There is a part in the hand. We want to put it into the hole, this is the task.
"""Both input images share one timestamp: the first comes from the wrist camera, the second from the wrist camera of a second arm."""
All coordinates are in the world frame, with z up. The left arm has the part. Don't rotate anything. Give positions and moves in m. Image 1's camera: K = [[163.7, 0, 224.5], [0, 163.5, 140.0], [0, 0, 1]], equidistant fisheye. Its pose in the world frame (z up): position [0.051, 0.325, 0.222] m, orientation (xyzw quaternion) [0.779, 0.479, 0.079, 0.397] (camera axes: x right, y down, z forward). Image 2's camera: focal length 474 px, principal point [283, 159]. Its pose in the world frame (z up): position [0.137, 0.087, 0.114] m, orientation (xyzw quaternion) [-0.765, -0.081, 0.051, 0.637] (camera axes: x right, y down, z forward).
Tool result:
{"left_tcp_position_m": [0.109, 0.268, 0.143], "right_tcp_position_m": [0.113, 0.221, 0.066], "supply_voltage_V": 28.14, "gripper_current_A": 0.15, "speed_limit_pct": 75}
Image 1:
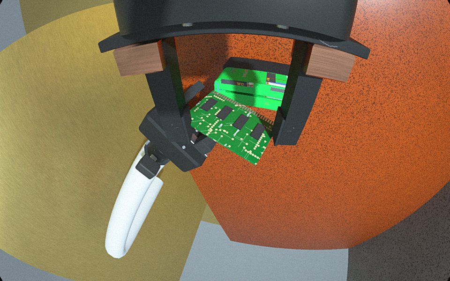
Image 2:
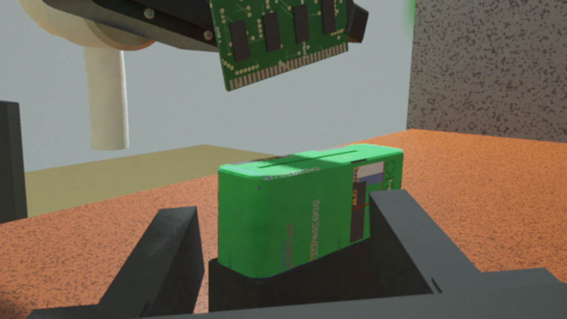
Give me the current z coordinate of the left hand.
0.143 m

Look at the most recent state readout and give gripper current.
0.15 A

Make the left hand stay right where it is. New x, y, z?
[0.109, 0.268, 0.143]
